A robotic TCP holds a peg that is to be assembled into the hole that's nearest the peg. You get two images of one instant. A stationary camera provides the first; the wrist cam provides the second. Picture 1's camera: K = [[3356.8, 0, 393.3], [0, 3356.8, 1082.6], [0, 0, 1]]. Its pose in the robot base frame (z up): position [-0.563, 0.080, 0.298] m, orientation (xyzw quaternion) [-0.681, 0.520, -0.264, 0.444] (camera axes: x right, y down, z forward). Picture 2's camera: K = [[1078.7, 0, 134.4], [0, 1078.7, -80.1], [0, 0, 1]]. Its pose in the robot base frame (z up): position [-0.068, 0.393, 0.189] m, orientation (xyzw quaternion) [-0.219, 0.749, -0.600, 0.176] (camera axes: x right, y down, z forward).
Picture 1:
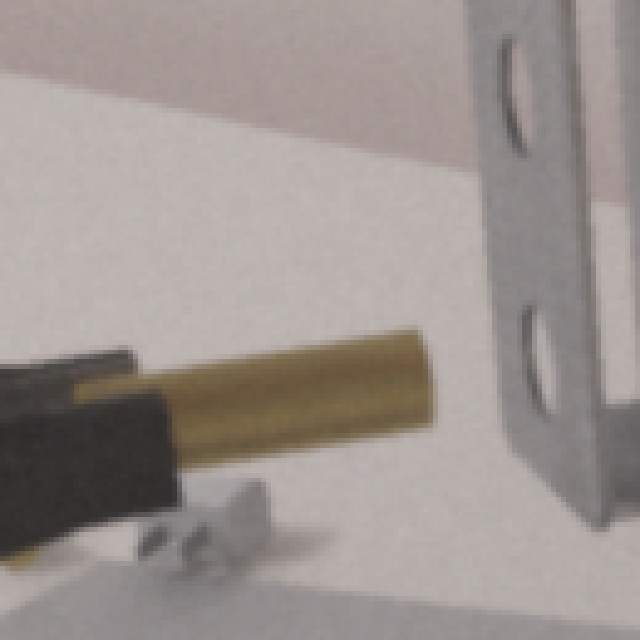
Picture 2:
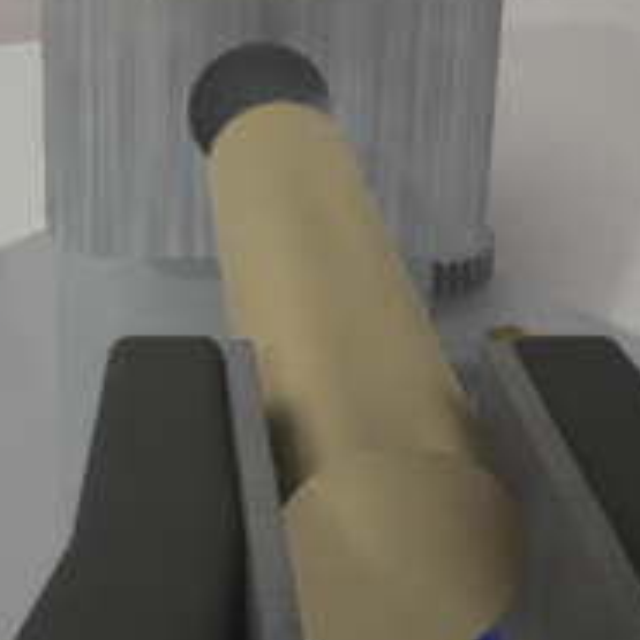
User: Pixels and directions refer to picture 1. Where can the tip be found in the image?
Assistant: [423, 378]

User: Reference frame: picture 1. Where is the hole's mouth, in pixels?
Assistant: [538, 364]

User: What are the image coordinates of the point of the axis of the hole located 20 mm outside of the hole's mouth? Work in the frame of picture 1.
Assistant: [429, 382]

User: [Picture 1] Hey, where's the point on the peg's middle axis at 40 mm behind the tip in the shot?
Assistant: [202, 416]

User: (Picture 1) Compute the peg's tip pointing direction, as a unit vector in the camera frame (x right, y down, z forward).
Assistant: [0.97, -0.20, 0.17]

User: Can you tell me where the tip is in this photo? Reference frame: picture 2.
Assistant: [279, 170]

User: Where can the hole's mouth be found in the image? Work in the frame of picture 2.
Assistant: [259, 111]

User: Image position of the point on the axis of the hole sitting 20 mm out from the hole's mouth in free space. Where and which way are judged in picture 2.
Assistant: [277, 173]

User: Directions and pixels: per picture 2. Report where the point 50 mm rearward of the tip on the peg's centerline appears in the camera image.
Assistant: [364, 452]

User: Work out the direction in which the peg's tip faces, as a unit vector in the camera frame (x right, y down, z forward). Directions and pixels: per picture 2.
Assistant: [0.00, -0.22, 0.98]

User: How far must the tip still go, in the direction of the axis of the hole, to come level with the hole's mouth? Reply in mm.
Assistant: 21.1 mm

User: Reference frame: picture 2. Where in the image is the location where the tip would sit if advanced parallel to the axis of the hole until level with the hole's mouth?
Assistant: [260, 104]

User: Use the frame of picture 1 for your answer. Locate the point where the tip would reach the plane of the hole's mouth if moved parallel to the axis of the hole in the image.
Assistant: [537, 358]

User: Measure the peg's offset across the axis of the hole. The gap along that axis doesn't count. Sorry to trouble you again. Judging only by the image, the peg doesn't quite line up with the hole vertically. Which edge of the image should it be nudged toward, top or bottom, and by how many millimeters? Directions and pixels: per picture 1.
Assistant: Bottom, 0.9 mm

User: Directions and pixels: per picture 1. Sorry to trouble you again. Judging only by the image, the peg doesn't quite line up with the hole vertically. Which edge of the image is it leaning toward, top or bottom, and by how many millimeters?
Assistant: Top, 0.9 mm

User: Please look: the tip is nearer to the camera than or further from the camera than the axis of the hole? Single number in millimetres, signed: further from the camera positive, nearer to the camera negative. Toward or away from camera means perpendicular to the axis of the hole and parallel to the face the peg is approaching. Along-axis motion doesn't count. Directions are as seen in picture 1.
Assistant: -0.3
